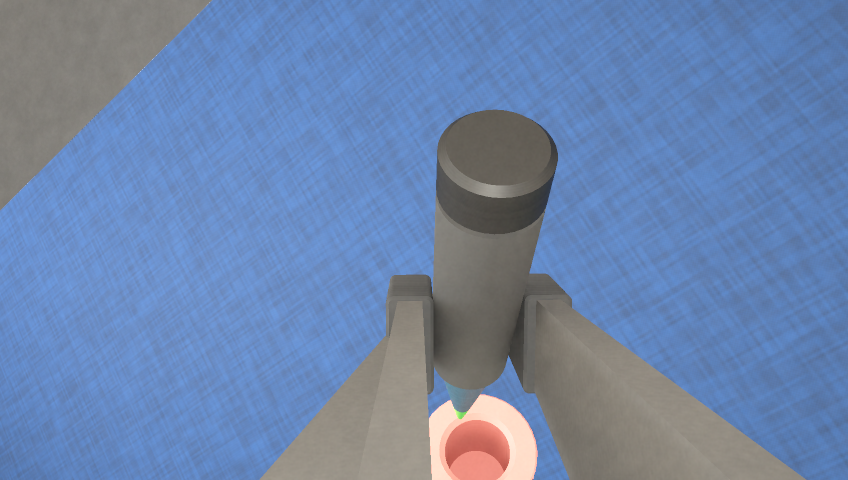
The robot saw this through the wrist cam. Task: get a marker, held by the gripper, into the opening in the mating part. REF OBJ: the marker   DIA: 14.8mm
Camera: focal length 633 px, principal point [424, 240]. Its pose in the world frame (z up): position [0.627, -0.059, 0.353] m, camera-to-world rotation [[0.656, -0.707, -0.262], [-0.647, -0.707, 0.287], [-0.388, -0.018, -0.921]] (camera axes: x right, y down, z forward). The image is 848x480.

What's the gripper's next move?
Tilt the marker's rear end 4° left, pivoting on its leading end. Move the marker 4.1 mm right and 5.2 mm toward the camera. Then slide it straight in.
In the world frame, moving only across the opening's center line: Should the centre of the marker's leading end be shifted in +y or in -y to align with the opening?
-y
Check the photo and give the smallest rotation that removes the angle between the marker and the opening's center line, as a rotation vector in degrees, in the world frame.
[-1, -3, 2]
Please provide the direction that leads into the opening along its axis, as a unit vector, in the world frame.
[-0.59, -0.22, -0.78]
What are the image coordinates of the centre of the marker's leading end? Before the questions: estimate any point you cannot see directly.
[460, 416]
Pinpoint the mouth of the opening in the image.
[477, 449]
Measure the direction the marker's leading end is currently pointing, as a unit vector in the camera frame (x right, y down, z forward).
[0.00, 0.59, 0.81]
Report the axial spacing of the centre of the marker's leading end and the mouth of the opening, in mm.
8.3 mm
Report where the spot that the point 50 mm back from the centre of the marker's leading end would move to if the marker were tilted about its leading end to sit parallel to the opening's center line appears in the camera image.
[456, 311]
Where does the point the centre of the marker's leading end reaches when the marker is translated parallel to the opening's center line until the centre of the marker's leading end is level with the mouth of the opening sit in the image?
[460, 428]
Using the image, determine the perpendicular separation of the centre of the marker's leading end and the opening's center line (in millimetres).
6.6 mm
